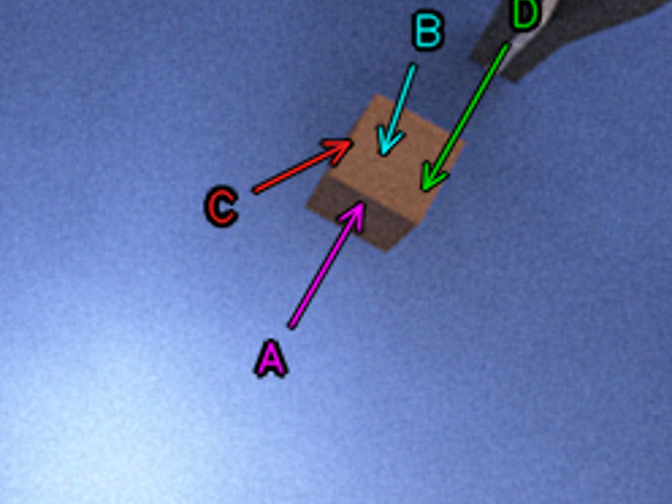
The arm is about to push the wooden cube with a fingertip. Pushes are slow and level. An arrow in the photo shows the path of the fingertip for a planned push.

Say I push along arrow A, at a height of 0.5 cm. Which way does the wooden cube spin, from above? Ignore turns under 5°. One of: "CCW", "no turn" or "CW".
no turn

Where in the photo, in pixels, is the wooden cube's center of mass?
(381, 175)

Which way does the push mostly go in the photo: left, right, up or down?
up
